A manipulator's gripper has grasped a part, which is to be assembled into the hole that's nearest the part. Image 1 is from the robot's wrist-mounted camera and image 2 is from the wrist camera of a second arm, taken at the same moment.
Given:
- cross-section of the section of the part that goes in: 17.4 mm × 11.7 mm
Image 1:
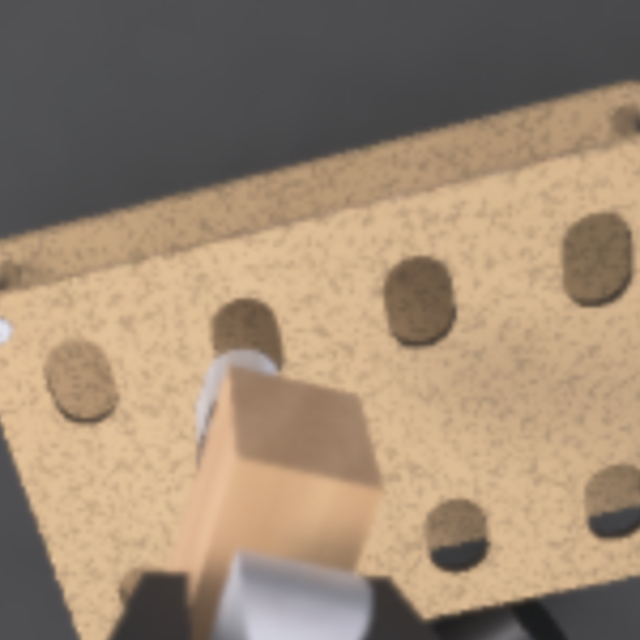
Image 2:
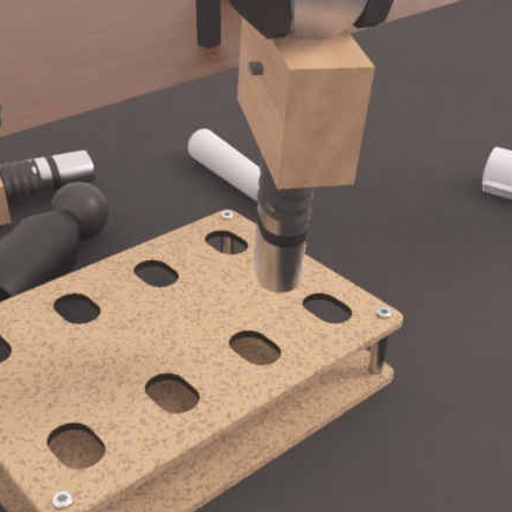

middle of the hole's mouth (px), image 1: [247, 343]
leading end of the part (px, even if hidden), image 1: [236, 397]
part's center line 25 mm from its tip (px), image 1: [243, 468]
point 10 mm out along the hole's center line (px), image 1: [251, 370]
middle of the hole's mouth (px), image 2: [254, 347]
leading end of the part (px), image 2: [276, 273]
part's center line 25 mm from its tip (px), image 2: [285, 195]
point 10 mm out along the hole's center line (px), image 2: [255, 320]
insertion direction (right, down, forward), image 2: [-0.02, 0.78, 0.63]
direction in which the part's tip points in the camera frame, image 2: [-0.07, 0.73, 0.68]
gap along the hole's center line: 28.4 mm
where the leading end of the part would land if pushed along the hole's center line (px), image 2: [273, 353]
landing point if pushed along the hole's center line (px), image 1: [227, 319]
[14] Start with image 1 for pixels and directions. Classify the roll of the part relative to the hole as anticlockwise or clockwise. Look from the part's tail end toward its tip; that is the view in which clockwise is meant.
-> clockwise
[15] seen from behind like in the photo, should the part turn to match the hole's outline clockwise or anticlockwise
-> anticlockwise
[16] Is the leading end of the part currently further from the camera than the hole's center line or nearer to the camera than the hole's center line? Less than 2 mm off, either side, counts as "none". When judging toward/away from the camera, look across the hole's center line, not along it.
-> nearer
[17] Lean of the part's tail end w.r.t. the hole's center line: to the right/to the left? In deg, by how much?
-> 0°
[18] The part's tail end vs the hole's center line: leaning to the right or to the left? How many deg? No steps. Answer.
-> 0°
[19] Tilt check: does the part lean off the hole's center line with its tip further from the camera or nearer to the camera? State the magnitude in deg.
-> 5° further
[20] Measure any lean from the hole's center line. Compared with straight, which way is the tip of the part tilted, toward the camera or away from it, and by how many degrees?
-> Away from the camera, 5°
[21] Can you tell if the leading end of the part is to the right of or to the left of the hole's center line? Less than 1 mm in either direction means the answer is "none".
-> left
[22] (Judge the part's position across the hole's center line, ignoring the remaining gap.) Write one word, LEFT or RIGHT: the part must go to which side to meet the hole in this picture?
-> RIGHT
